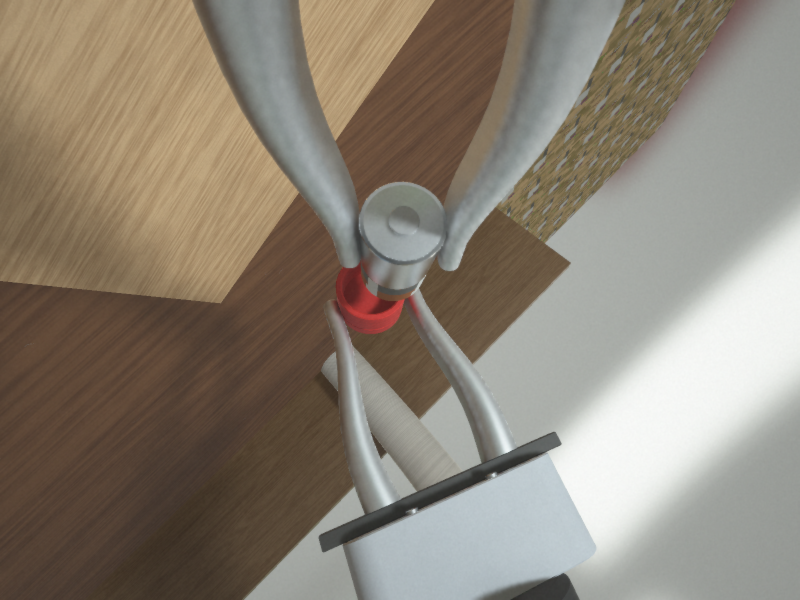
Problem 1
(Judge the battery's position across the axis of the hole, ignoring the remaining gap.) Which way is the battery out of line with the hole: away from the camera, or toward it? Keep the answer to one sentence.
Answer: It is out of line toward the camera.
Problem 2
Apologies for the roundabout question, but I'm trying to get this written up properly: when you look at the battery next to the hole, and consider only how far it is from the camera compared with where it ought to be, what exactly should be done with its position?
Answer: Move it farther from the camera
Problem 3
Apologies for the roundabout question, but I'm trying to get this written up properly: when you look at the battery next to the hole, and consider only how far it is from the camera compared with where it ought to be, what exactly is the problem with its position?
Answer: It's too close to the camera
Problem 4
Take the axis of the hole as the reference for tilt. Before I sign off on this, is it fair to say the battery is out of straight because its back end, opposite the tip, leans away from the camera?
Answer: No
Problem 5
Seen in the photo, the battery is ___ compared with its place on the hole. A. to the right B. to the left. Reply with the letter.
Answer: A
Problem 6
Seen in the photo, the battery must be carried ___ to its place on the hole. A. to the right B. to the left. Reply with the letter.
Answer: B
